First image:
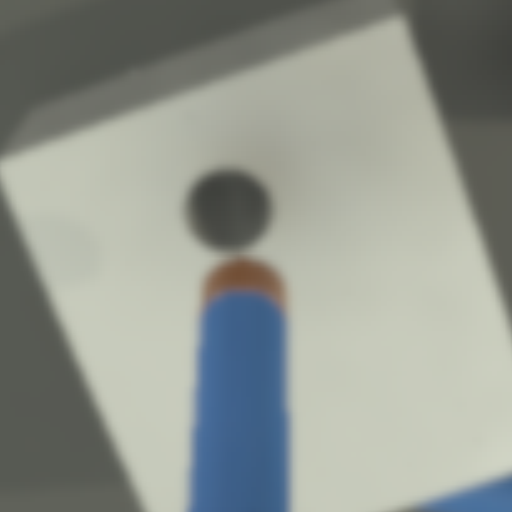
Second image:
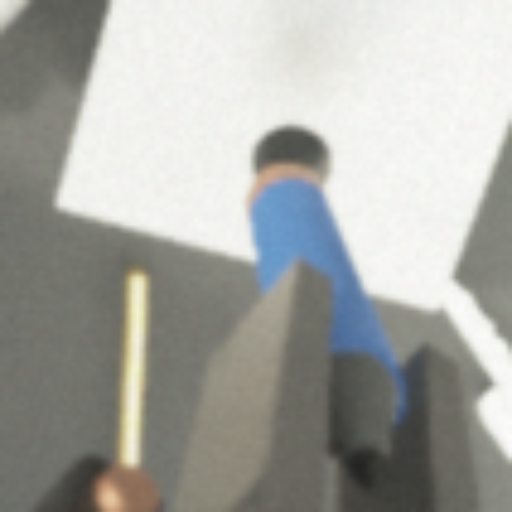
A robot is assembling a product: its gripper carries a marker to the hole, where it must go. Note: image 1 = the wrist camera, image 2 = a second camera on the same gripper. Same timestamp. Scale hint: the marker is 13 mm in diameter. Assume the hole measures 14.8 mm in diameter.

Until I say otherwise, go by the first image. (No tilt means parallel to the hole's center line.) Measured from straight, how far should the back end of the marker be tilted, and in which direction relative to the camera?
15°, toward the camera

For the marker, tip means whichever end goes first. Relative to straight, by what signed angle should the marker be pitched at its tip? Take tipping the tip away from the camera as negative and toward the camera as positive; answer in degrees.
-15°

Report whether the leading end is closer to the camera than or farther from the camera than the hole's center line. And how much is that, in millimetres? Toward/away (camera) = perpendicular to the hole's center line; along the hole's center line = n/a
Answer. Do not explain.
4 mm farther

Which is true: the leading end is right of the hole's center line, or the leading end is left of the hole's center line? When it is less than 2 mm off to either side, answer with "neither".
Right

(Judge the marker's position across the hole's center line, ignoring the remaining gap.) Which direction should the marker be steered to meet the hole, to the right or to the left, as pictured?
It should be steered to the left.

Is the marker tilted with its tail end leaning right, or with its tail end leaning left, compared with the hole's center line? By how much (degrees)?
2° right

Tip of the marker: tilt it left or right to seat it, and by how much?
Right by 2°
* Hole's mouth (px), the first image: [228, 211]
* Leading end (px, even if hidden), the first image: [244, 288]
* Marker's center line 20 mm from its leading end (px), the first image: [242, 372]
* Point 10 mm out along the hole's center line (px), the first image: [225, 229]
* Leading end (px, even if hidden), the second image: [285, 201]
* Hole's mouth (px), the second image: [291, 162]
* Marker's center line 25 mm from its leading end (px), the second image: [301, 253]
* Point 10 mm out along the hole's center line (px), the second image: [288, 190]
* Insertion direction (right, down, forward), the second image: [0.01, -0.31, 0.95]
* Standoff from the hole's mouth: 24 mm
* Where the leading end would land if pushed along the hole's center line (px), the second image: [293, 132]
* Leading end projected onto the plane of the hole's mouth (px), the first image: [248, 239]
